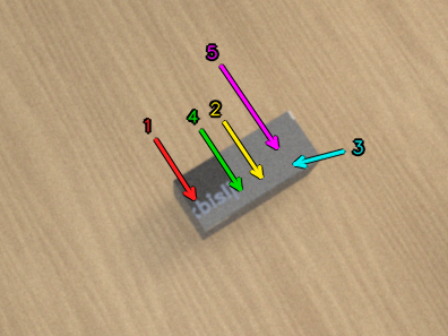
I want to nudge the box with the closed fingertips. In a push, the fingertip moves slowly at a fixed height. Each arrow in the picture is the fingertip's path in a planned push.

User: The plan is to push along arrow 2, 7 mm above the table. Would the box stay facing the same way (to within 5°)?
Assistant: No.
